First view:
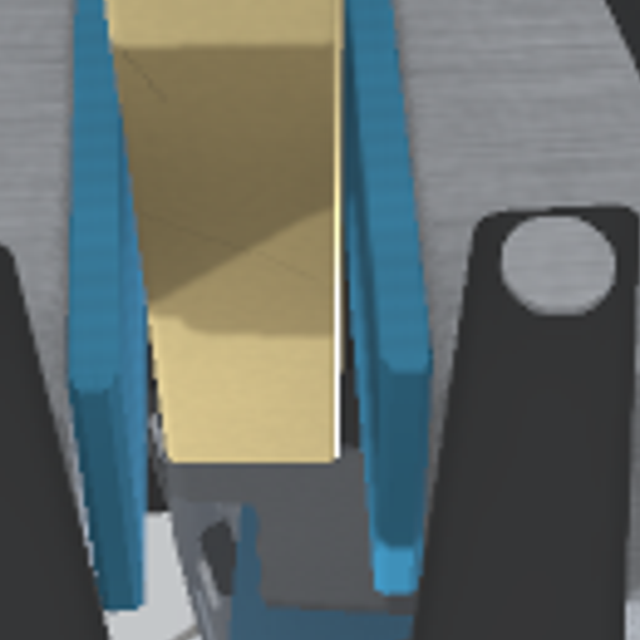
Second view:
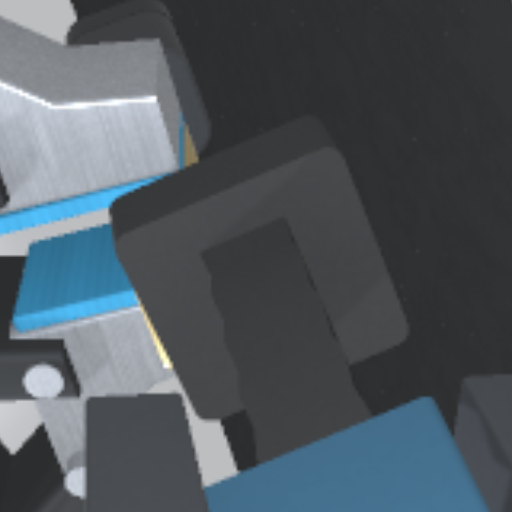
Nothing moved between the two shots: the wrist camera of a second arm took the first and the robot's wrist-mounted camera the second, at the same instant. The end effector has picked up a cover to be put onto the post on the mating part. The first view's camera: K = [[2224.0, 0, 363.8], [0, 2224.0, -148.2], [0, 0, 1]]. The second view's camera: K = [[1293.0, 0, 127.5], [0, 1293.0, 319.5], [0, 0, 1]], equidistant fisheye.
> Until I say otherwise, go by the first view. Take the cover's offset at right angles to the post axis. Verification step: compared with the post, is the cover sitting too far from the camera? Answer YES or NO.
YES
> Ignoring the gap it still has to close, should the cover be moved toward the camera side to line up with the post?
Yes
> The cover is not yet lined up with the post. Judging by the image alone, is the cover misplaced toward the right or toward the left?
Toward the right
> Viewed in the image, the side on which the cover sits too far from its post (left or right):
Right
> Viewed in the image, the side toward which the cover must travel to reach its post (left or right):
Left
